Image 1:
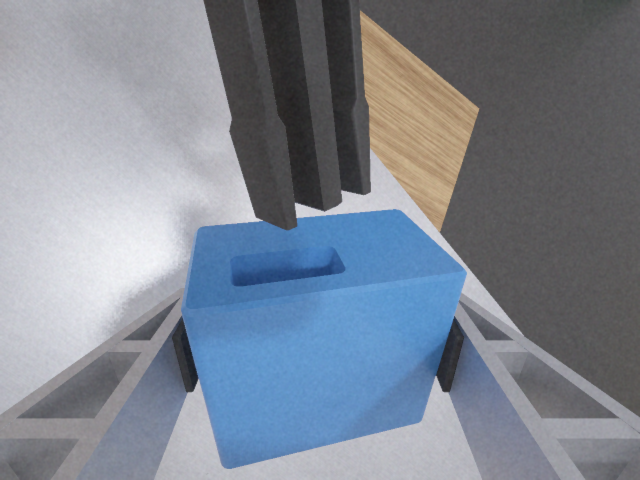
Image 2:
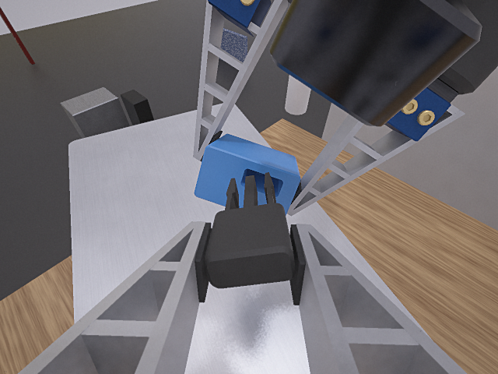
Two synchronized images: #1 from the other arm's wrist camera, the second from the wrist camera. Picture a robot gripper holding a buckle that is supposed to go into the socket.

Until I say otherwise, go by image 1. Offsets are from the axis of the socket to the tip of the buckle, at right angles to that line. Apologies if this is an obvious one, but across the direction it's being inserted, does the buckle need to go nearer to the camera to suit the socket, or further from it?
further

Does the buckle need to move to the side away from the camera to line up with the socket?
Yes

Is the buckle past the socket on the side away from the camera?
No

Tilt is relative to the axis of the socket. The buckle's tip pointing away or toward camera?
toward

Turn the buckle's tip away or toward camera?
away

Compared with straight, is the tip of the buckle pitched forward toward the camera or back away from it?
The tip is pitched forward toward the camera.

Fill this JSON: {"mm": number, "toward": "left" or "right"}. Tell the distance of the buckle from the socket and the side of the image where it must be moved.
{"mm": 4.2, "toward": "left"}

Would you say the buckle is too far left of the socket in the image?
No

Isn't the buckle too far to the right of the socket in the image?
Yes

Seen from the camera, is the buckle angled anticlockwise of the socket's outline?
Yes

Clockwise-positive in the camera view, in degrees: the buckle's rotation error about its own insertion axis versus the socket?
-28°

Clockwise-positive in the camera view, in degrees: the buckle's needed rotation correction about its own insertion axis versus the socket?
28°

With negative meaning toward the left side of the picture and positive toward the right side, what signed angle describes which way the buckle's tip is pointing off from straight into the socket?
+8°

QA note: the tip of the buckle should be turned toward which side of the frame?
Left

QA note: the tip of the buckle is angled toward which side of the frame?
Right

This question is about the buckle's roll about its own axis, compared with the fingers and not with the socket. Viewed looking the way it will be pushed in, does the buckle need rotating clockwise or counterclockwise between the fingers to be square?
clockwise
